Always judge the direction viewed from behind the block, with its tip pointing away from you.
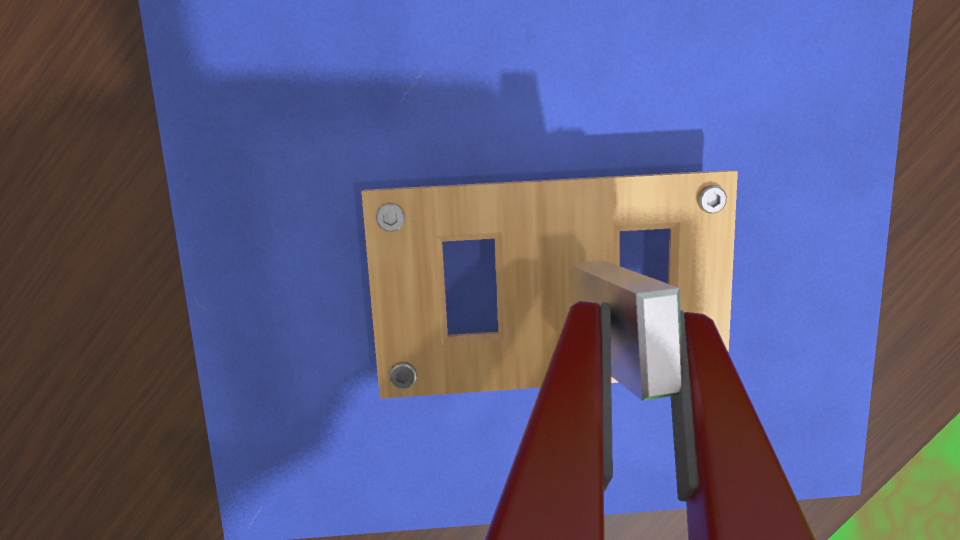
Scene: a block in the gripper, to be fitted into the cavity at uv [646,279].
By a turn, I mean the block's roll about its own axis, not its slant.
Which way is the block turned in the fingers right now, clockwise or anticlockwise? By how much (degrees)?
Anticlockwise, 11°
